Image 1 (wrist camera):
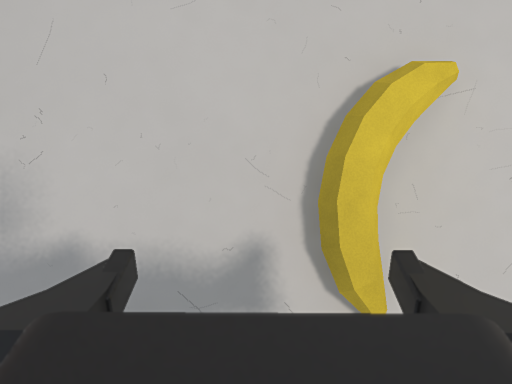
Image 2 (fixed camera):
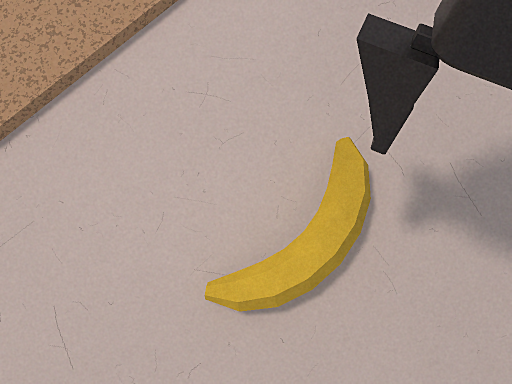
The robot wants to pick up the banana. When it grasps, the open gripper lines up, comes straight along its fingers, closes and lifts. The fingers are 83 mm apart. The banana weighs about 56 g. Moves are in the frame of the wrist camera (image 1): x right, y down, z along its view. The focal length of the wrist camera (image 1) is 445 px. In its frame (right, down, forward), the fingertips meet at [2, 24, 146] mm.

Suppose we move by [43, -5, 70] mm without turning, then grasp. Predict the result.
It's held firmly, and lifts cleanly.

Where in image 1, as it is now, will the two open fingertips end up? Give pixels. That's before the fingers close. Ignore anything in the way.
[262, 229] and [434, 229]

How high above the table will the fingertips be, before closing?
9 mm

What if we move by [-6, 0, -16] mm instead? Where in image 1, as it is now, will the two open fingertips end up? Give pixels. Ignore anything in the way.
[103, 272] and [386, 273]

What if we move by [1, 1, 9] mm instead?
[147, 264] and [385, 265]
